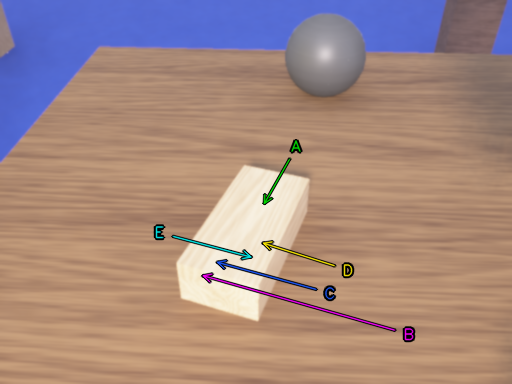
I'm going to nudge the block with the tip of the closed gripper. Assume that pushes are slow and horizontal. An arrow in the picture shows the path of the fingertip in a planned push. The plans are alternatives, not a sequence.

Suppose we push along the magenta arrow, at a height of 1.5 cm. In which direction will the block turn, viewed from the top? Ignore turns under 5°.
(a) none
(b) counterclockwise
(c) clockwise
c

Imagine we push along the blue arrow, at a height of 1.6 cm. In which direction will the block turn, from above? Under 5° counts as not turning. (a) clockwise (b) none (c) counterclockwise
a
